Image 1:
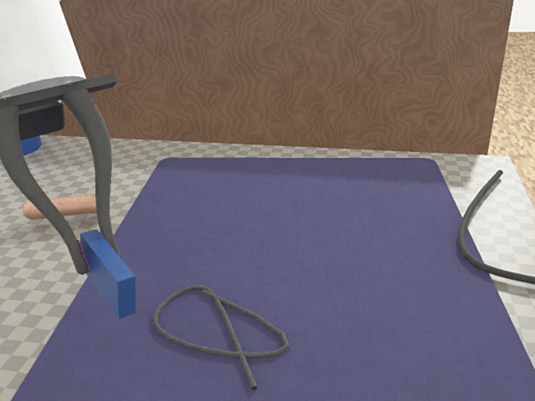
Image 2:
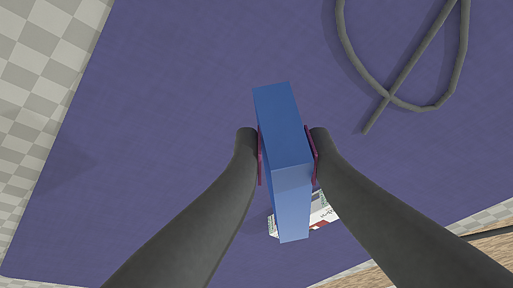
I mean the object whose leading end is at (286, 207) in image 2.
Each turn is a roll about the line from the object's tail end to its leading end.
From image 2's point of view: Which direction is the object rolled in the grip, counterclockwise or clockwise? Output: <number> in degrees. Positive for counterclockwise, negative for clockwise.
+10.0
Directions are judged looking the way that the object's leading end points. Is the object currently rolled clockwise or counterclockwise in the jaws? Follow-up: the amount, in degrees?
Counterclockwise, 10.0 degrees
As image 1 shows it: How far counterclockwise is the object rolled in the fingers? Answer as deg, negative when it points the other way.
-10.0
